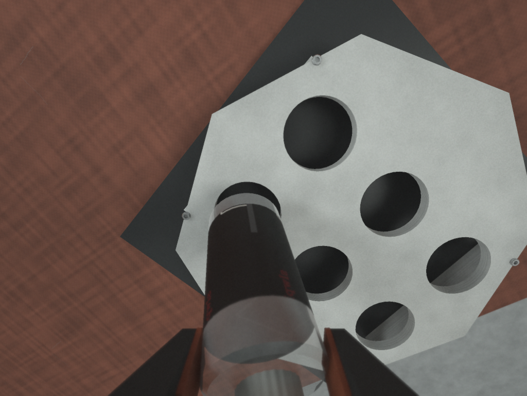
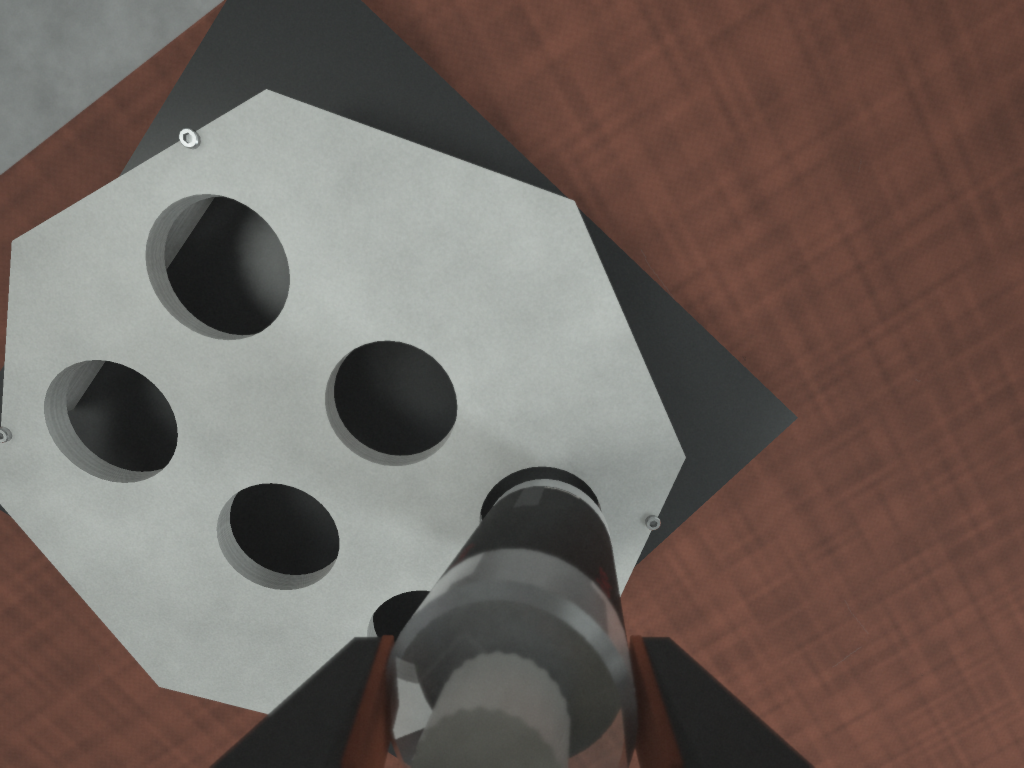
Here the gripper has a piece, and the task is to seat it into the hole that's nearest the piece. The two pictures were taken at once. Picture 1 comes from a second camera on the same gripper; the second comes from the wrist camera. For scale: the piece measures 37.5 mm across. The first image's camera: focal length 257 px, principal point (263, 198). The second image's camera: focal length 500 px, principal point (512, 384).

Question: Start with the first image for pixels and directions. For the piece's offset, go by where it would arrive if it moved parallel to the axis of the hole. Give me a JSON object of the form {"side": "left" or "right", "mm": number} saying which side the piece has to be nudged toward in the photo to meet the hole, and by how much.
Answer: {"side": "right", "mm": 1}
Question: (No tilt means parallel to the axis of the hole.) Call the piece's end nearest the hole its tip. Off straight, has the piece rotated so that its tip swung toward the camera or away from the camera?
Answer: Toward the camera
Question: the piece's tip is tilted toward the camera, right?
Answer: yes
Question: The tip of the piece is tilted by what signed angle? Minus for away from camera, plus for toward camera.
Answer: +14°
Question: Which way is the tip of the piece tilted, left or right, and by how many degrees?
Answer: Left, 11 degrees
